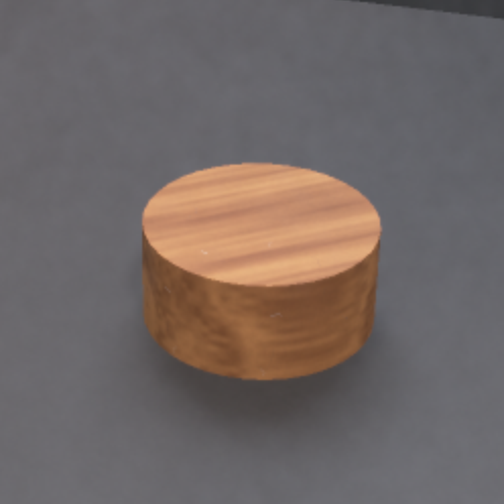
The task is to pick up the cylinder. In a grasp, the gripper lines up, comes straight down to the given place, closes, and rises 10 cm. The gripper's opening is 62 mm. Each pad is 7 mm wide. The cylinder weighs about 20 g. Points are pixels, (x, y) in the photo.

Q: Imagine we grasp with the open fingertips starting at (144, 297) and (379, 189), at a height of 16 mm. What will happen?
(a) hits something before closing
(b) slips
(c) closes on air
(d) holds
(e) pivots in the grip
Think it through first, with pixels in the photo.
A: Way in: clear.
The fingers overlap it by 5 mm from their tips.
Width at the pads: 45 mm
Once gripped, the pads press on it head-on.
Weight: about 20 g
Center of mass: (259, 266), 0 mm horizontally from the middle of where it's gripped
The pads can hold that.
Answer: d
